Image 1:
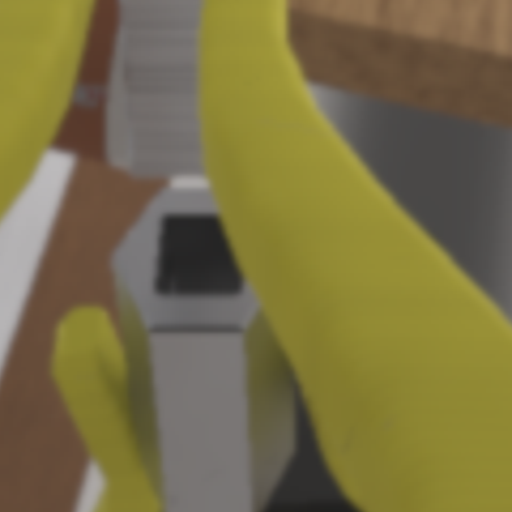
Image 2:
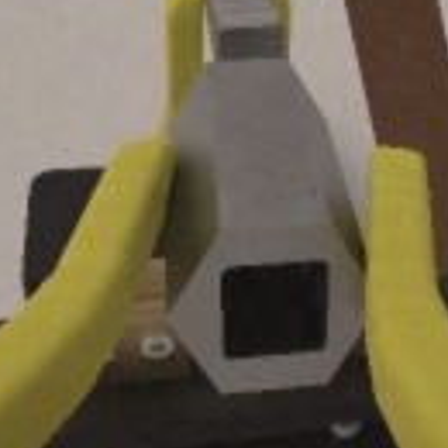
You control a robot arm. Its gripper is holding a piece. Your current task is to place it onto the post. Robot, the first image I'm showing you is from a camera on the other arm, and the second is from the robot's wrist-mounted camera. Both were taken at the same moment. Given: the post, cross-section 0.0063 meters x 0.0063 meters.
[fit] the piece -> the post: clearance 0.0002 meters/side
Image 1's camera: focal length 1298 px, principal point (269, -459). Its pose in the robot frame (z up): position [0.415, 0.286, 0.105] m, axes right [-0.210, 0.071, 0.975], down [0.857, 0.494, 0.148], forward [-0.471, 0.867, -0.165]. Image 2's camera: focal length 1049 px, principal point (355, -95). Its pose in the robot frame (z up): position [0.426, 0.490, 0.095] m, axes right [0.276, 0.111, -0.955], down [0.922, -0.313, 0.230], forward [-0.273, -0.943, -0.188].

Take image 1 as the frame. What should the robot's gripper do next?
Shift the piece 1.6 mm left and 0.9 mm farther from the camera. Then slide it straight on.
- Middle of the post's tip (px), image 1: (177, 138)
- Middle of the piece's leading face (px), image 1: (201, 253)
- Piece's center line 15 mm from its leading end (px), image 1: (209, 372)
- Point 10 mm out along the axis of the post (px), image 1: (180, 229)
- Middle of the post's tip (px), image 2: (251, 57)
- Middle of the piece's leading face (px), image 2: (246, 121)
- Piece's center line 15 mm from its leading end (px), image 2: (261, 217)
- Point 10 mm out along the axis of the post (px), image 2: (263, 103)
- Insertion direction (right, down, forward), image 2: [-0.20, -0.27, 0.94]
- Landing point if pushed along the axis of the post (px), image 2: (234, 65)
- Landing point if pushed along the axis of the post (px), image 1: (199, 147)

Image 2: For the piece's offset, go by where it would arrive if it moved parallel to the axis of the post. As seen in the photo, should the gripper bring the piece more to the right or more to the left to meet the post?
It should bring it more to the right.

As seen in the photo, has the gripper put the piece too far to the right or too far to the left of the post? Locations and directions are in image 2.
It has put it too far to the left.
